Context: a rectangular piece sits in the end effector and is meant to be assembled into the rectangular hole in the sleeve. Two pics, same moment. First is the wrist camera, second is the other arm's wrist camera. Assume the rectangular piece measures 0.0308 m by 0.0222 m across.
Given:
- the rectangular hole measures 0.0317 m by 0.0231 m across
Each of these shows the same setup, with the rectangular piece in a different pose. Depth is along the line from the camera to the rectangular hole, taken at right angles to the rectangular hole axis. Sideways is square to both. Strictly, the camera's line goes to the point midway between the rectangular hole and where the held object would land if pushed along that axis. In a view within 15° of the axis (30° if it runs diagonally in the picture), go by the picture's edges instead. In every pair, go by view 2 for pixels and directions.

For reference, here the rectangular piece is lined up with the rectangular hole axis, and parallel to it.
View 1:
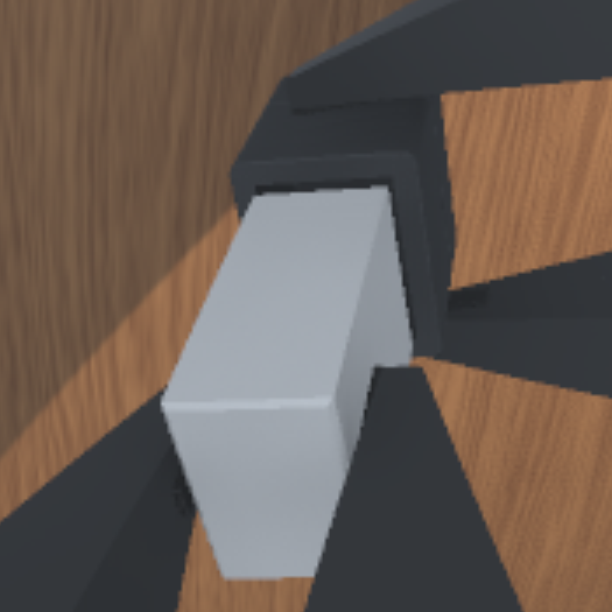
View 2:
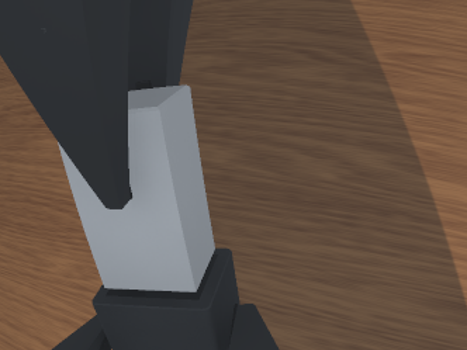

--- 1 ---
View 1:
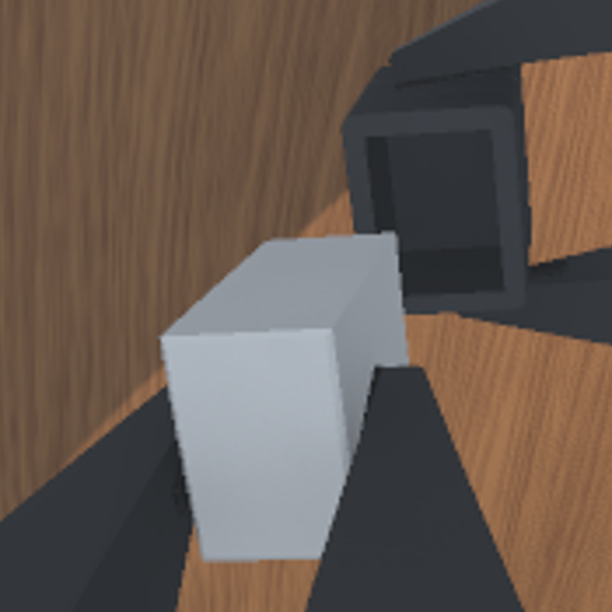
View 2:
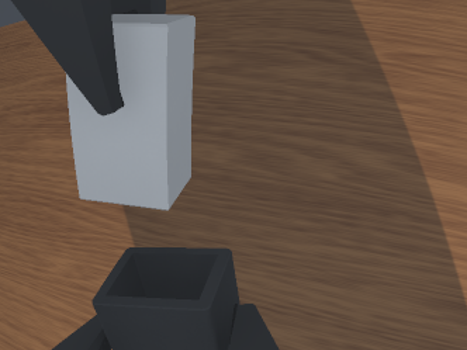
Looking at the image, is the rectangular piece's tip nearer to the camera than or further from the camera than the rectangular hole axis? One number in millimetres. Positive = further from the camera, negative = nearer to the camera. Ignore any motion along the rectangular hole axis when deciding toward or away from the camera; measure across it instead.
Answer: 18
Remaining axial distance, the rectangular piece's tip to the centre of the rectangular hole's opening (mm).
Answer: 23 mm

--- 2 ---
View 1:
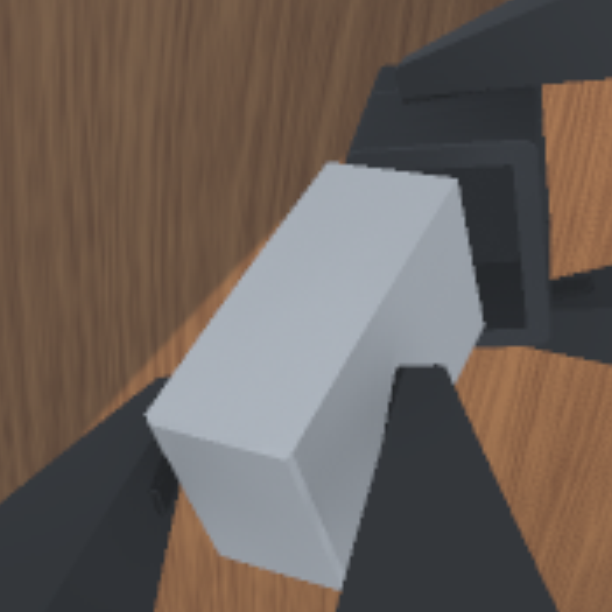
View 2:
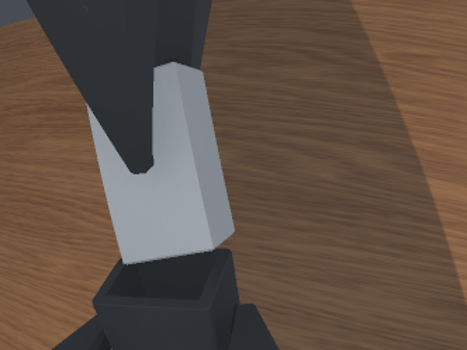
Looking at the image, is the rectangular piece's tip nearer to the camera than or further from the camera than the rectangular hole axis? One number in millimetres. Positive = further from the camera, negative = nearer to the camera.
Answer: 2
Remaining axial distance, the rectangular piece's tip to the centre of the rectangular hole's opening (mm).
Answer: 6 mm

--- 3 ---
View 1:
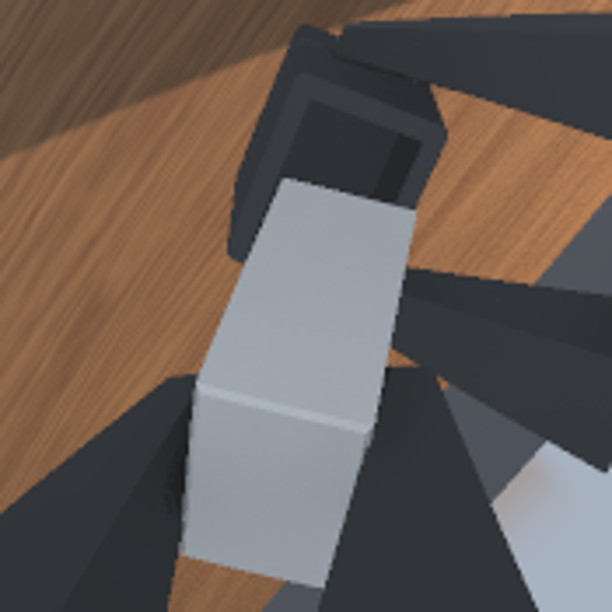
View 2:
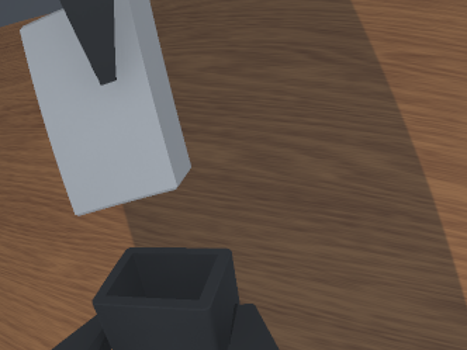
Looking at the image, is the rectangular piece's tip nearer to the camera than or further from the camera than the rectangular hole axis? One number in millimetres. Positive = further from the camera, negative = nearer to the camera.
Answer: 2
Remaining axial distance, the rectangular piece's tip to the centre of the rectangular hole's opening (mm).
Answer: 29 mm

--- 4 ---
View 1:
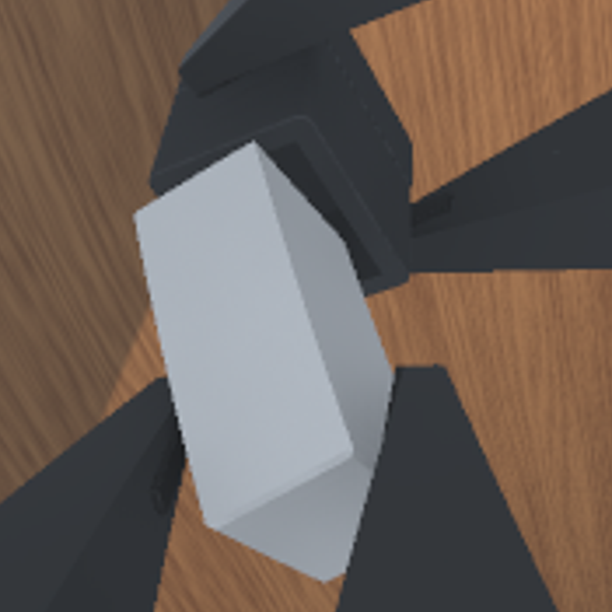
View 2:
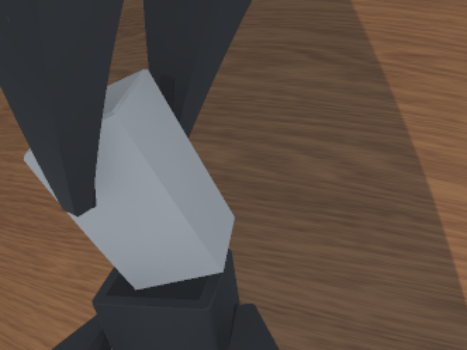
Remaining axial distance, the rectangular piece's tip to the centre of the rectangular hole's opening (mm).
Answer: 7 mm
